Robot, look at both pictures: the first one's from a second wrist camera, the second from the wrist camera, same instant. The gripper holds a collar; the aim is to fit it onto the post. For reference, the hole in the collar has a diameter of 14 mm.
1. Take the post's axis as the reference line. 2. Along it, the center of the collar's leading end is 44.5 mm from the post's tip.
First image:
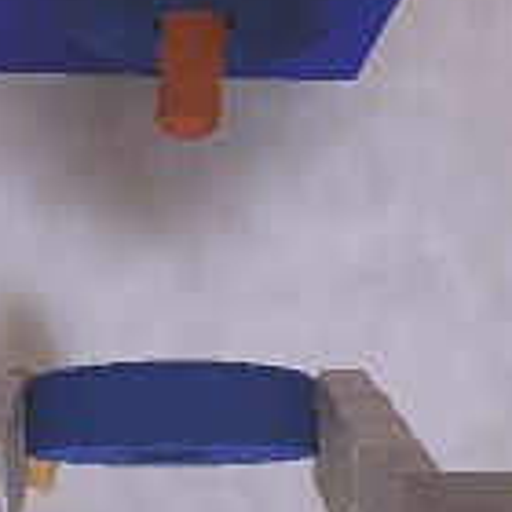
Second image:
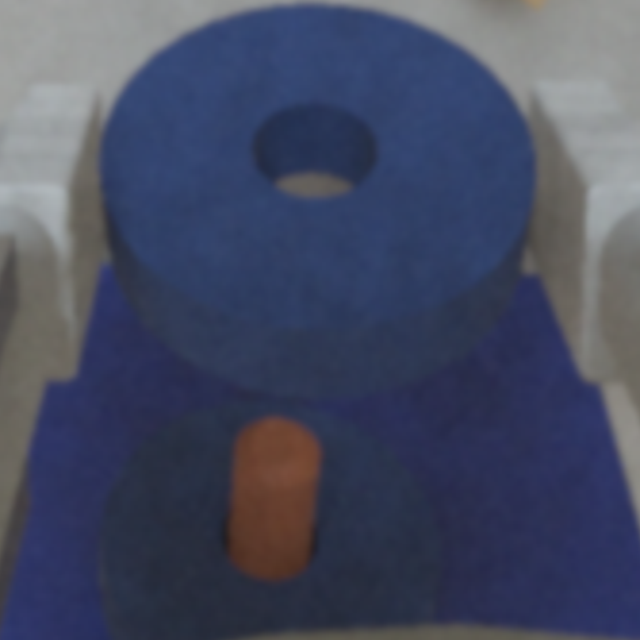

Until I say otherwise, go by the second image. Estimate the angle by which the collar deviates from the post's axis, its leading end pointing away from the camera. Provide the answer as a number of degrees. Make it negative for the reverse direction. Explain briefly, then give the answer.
Leading end at (313, 219)
10 mm back along its center line: (314, 161)
If it were straight, that would be at (319, 154)
The difference has a component of 7.3 px nearer to the camera
At about 5.85 px/mm, that's 7.3 / 5.85 = 1.2 mm
Its tail end leans asin(1.2 / 10) = 7° that way, so its leading end points further from the camera
Answer: 7
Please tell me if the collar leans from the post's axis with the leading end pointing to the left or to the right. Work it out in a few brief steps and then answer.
Leading end at (313, 219)
10 mm back along its center line: (314, 161)
If it were straight, that would be at (319, 154)
The difference has a component of 4.9 px to the left
At about 8.94 px/mm, that's 4.9 / 8.94 = 0.5 mm
Its tail end leans asin(0.5 / 10) = 3° that way, so its leading end points to the right
Answer: right
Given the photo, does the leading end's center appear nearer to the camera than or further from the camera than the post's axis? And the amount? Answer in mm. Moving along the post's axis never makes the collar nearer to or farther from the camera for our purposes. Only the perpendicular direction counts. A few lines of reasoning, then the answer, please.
The second image: leading end at (313, 219), post at (278, 442)
The first image: leading end at (168, 384), post at (187, 135)
Let g be the gap along the axis, d the offset away from the second image's camera, and s the offset to the right in the second image
s ≈ 1.5 mm
In the second image it looks 25.1 mm out along the axis: 0.63 g + 0.78 d = 25.1
In the first image it looks 41.9 mm out along the axis: 0.96 g + 0.26 d - 0.04 s = 41.9
Solving: g = 44.8 mm, d = -4.0 mm
Answer: nearer, 4.0 mm
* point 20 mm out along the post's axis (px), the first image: (181, 245)
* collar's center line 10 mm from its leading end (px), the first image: (169, 443)
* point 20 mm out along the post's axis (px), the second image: (288, 339)
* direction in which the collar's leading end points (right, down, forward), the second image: [0.06, 0.75, 0.65]
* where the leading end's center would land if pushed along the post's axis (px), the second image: (287, 467)
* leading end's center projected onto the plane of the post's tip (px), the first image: (181, 128)
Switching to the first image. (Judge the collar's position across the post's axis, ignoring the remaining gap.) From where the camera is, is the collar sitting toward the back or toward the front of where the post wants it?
front
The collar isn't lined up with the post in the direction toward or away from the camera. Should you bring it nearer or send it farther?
Farther
